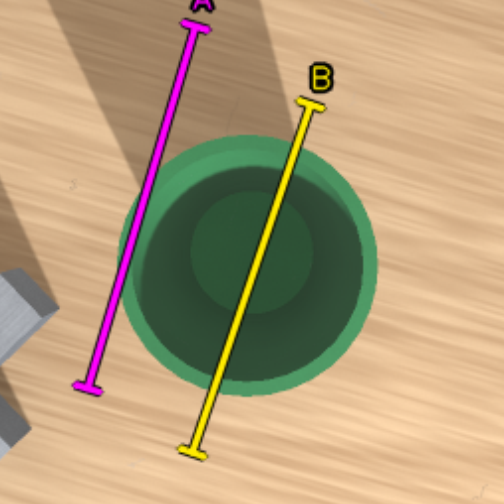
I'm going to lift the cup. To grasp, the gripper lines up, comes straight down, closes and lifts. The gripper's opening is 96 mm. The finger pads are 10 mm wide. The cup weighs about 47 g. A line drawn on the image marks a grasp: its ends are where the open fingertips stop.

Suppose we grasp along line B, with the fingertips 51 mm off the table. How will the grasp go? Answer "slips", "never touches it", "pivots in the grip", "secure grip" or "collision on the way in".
secure grip
